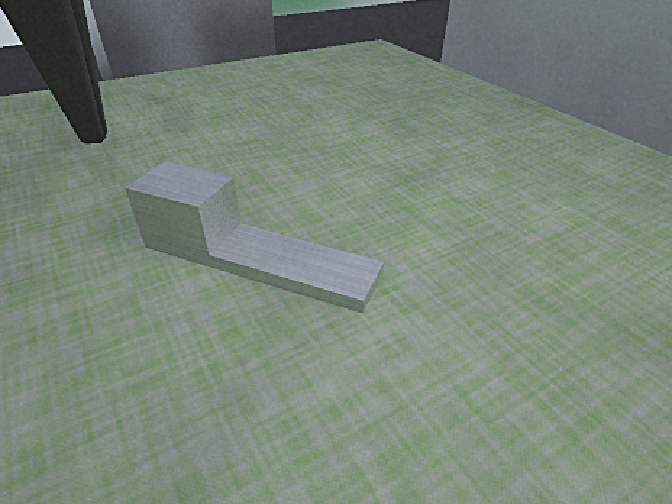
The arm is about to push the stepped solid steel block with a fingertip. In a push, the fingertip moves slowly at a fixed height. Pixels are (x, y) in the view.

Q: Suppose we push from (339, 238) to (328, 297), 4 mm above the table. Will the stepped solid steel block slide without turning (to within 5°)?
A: No
